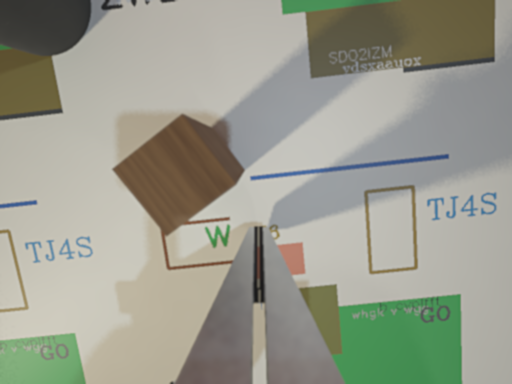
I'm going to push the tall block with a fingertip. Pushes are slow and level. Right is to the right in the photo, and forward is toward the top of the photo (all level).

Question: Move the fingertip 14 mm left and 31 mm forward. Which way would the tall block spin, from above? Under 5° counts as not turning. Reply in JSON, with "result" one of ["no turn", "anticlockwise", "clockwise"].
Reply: {"result": "anticlockwise"}

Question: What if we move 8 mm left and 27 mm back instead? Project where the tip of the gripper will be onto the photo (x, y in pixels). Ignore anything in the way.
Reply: [243, 286]

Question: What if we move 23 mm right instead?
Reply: [305, 235]
